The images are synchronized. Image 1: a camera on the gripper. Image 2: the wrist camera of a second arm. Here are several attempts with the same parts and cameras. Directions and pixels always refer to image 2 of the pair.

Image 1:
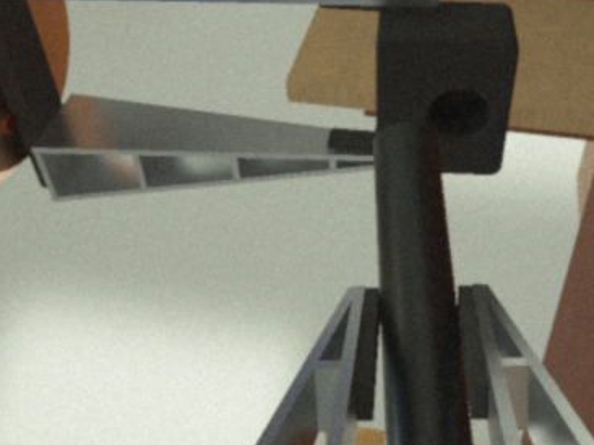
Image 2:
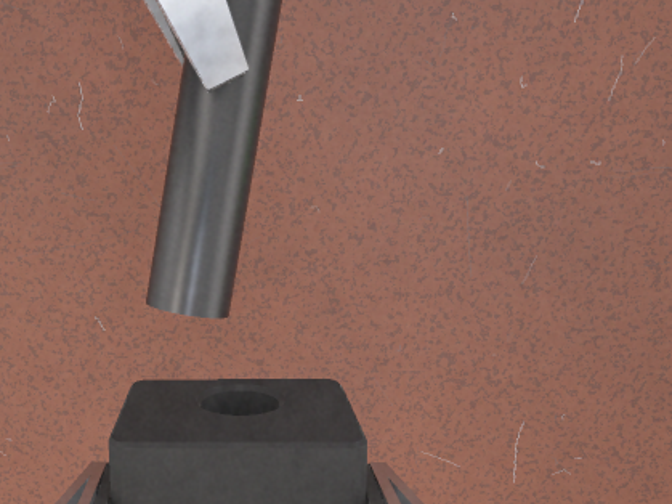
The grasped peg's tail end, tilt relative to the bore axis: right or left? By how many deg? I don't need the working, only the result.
Right, 11°
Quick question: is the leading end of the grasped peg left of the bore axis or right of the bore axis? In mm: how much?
Left, 8.5 mm
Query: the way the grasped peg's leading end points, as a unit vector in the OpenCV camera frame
[-0.16, 0.98, 0.10]

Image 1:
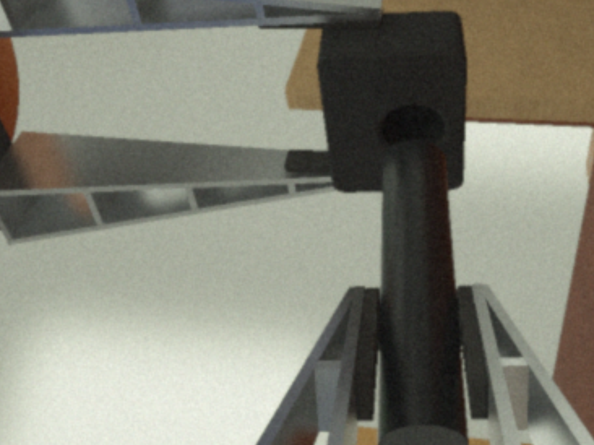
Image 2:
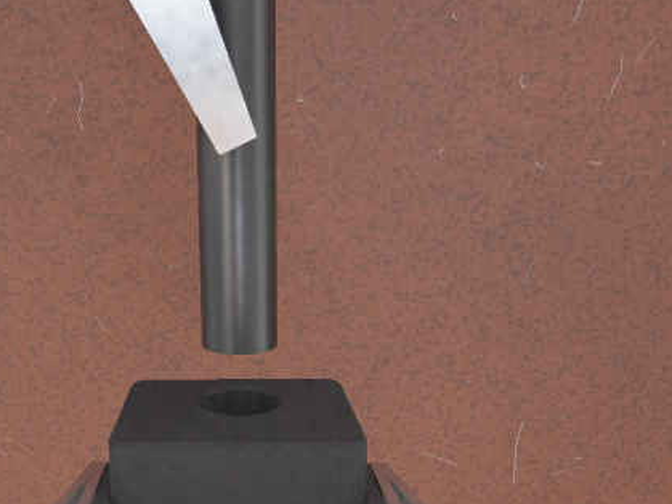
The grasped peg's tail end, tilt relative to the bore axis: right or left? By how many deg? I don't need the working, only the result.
0°
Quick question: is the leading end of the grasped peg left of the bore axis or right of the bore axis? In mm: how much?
0.0 mm
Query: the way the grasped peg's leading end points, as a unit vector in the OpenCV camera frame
[0.03, 0.98, 0.18]

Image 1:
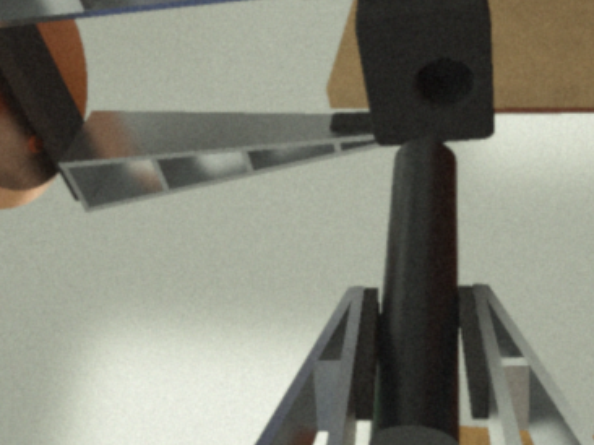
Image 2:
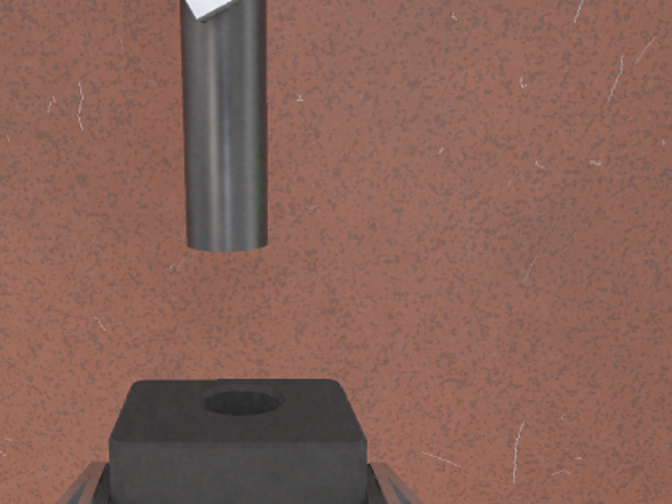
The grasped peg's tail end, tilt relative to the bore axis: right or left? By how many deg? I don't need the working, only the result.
0°
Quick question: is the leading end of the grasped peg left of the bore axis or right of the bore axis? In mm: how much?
Left, 1.8 mm
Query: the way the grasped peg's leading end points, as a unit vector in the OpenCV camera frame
[0.03, 0.97, 0.23]

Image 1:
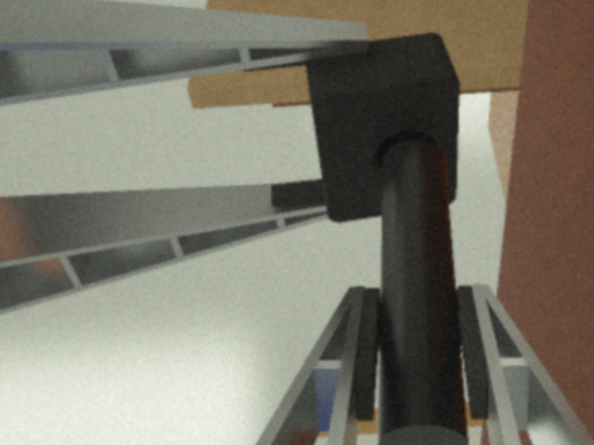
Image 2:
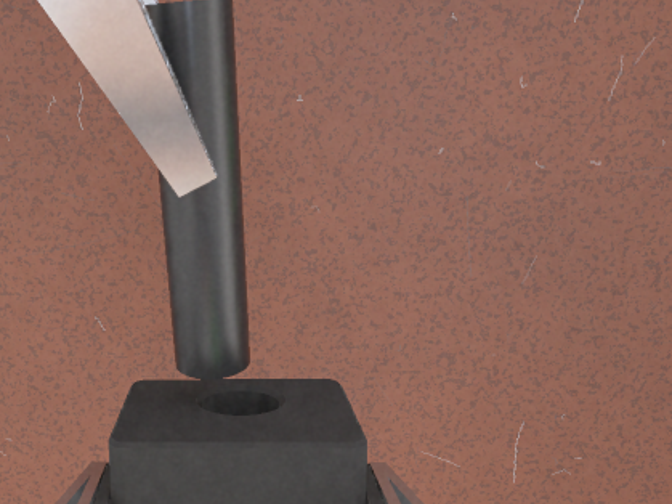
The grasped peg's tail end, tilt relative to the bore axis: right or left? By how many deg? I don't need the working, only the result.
Left, 2°
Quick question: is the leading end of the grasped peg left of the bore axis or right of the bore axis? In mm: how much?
Left, 4.7 mm
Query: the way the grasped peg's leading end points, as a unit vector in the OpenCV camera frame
[0.08, 0.94, 0.35]
